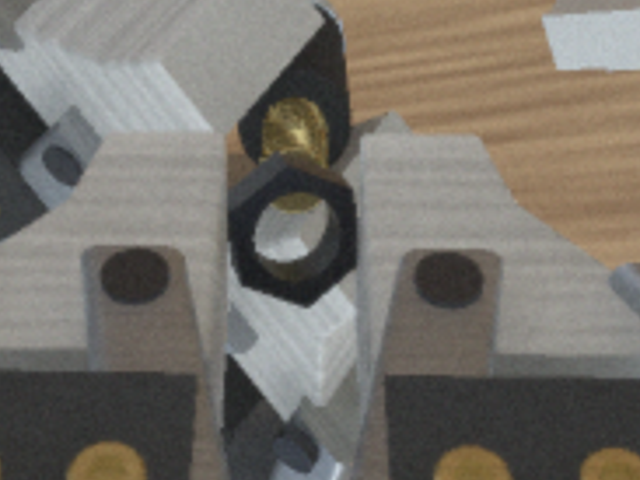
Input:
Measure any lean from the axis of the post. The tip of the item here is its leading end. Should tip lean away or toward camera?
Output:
toward
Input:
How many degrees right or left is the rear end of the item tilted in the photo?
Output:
10.5° right.
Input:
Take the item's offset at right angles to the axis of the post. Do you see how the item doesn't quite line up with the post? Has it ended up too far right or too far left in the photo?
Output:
It's ended up too far left.
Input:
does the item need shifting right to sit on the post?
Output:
yes
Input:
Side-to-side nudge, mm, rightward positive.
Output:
0.6 mm
